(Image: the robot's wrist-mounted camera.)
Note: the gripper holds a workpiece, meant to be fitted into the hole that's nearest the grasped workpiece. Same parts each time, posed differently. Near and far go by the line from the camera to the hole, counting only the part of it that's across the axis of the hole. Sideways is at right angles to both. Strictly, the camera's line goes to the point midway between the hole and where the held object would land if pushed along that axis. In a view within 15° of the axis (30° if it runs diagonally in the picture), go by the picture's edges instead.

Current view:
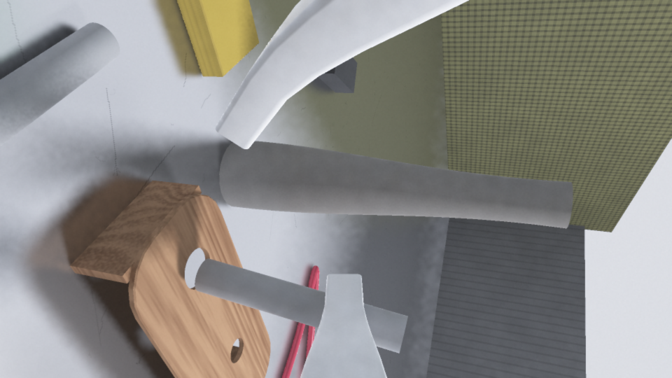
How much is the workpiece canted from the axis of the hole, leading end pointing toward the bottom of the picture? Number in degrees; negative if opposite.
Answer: -6
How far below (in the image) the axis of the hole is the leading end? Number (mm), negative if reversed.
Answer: +2
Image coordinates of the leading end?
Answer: [203, 274]
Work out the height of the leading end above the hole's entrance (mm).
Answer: 5 mm

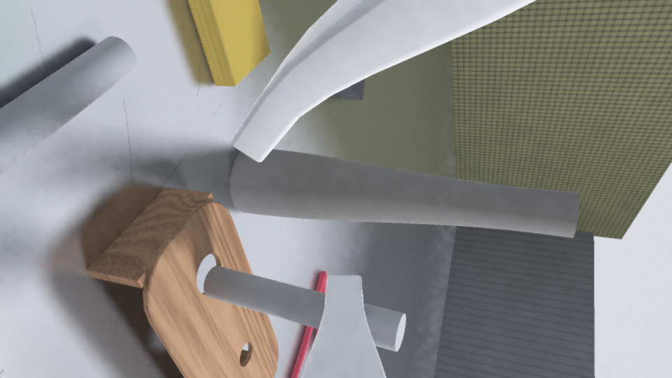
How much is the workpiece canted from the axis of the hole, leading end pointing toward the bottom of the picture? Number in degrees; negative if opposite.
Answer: -3
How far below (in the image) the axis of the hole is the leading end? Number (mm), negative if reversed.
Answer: +2
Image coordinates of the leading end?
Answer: [213, 281]
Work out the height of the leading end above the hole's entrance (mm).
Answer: 3 mm

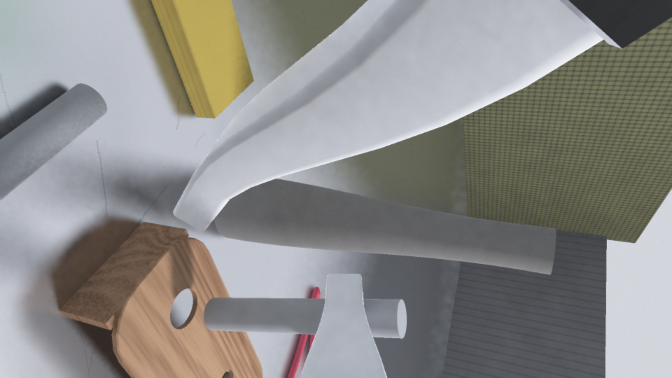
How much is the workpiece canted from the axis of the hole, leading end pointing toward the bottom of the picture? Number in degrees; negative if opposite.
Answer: +10
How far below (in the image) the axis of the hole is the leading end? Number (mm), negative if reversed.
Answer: -1
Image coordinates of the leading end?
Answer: [213, 313]
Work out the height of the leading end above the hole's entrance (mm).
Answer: 11 mm
